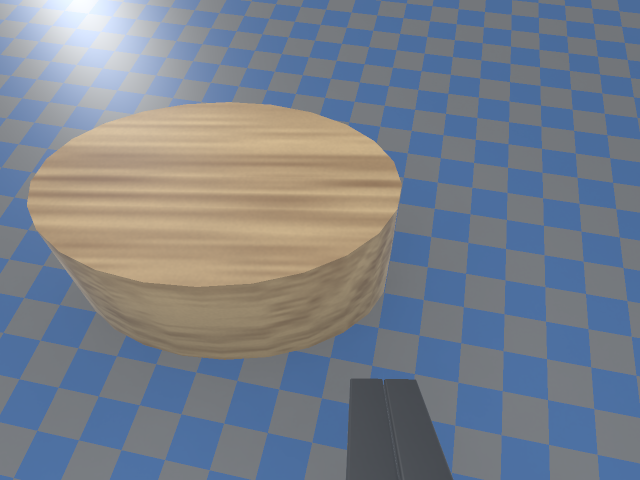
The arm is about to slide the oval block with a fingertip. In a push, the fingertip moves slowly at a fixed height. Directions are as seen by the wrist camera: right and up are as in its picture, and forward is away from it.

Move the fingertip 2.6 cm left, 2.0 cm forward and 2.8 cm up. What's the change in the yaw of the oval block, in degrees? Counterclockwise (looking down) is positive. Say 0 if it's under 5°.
0

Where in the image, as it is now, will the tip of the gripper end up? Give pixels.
[259, 268]
